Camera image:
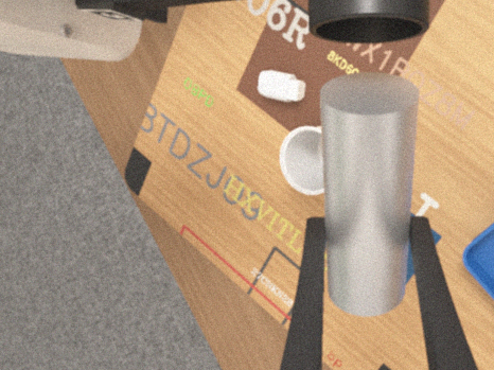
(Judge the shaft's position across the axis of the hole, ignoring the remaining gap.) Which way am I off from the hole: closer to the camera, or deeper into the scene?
Deeper into the scene.
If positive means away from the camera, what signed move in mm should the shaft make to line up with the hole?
-2.4 mm
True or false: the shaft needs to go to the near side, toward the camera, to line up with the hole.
True
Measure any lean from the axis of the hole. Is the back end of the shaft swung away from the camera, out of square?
Yes
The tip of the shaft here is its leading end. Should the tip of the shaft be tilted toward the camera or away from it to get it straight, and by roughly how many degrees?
Away from the camera, 33°
